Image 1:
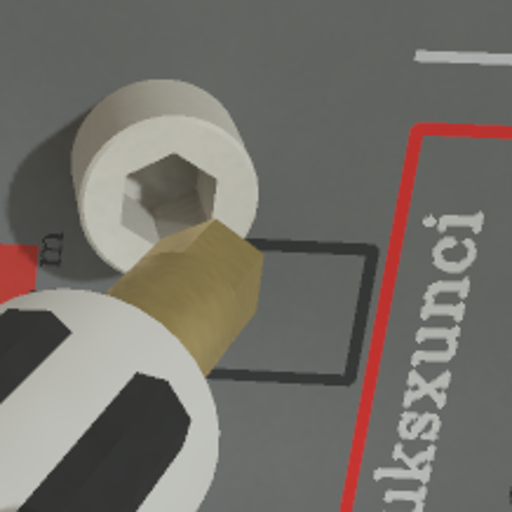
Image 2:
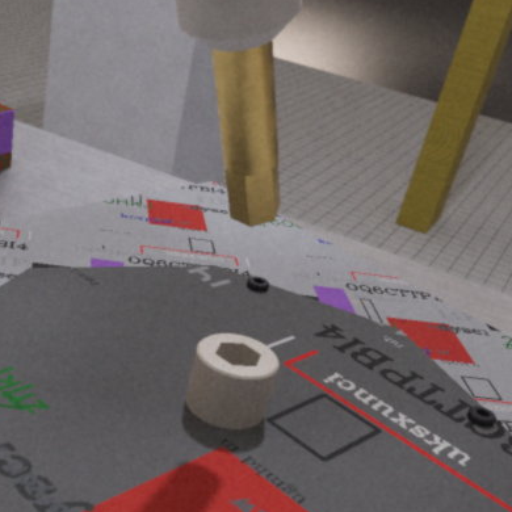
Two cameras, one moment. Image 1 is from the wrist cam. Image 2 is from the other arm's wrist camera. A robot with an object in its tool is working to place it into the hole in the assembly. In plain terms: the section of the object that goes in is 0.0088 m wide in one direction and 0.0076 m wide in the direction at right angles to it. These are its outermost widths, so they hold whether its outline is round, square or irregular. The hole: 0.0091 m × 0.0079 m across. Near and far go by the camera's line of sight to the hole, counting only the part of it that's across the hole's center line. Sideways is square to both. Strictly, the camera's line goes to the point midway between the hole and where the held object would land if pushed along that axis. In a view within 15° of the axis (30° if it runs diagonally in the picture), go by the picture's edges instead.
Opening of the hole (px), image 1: (168, 202)
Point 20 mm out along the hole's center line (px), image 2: (264, 255)
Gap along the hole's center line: 25.9 mm
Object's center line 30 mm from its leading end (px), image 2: (241, 36)
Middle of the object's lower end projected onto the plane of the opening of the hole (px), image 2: (223, 344)
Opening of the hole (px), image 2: (238, 354)
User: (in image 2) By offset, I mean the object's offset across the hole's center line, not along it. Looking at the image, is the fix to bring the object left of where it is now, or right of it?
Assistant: The fix is to bring it right.
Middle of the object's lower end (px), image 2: (255, 213)
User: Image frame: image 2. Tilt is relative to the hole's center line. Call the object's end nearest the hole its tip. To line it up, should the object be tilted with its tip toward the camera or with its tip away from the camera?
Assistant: Tilt it 15° with its tip toward the camera.
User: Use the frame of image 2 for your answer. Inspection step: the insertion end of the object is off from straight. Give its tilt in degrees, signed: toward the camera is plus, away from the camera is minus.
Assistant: -15°
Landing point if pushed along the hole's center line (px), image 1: (172, 160)
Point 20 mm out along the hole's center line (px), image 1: (195, 289)
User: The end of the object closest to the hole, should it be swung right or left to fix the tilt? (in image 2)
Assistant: It should be swung left.
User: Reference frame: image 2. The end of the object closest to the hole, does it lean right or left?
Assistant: It leans right.
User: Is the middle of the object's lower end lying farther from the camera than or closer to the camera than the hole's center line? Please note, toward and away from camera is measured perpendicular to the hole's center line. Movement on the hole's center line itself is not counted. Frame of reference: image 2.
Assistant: Farther
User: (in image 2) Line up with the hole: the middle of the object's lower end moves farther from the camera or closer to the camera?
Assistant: Closer
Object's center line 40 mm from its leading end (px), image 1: (39, 467)
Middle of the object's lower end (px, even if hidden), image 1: (210, 272)
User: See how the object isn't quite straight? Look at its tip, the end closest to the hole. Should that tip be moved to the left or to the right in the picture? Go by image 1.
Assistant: Left
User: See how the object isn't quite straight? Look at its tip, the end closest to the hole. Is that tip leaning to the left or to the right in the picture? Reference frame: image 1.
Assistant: Right
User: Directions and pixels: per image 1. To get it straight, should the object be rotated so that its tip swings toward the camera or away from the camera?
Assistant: Toward the camera
